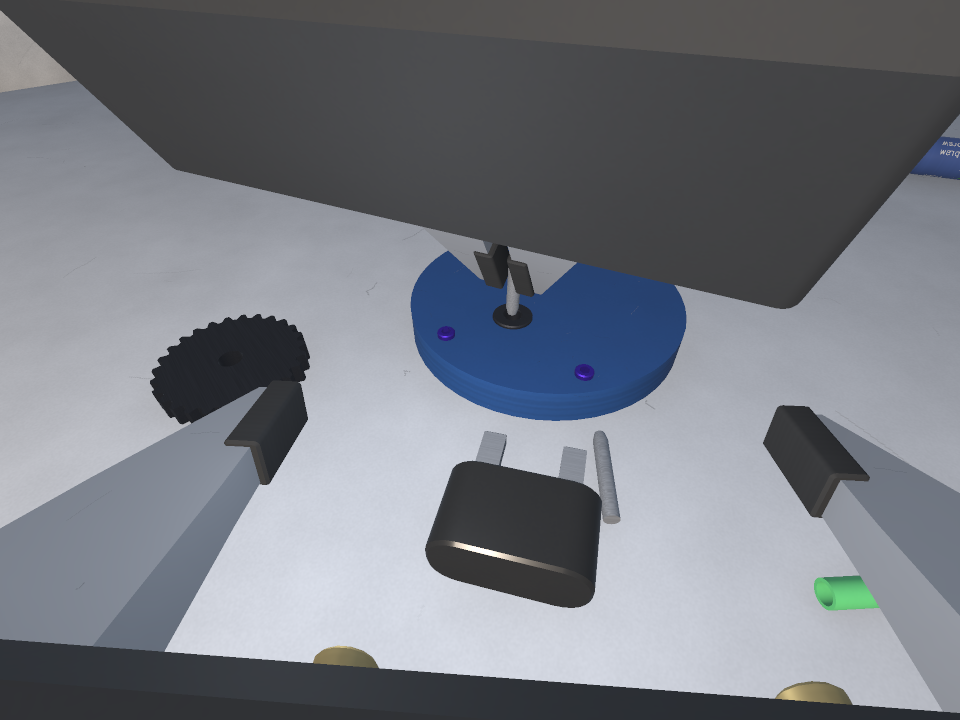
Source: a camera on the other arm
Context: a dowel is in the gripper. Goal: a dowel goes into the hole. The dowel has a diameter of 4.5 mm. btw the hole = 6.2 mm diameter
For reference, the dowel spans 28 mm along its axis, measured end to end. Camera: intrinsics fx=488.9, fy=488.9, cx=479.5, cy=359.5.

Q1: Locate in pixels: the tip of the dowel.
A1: (512, 312)

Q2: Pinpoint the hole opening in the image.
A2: (512, 314)

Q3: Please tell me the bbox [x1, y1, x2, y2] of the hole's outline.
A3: [503, 308, 521, 319]

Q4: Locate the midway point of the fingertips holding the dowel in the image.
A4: (514, 278)

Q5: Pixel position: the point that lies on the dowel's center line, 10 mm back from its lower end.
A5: (513, 289)

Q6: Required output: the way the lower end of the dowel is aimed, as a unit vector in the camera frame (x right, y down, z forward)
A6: [-0.01, 0.72, 0.69]

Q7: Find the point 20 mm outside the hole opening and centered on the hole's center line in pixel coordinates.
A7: (515, 265)

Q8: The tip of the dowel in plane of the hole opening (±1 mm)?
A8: Yes

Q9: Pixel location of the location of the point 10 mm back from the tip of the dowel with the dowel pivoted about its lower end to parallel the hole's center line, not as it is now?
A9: (513, 289)

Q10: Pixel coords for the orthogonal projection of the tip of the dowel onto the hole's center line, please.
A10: (512, 313)

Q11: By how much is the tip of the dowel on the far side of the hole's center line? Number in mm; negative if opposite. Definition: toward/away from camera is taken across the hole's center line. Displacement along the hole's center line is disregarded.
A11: +0.7

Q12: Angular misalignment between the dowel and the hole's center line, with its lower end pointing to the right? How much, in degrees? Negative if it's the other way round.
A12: -1

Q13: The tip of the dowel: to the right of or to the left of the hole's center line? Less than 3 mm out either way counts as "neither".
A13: neither

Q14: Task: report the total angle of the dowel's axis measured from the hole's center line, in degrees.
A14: 1 degree
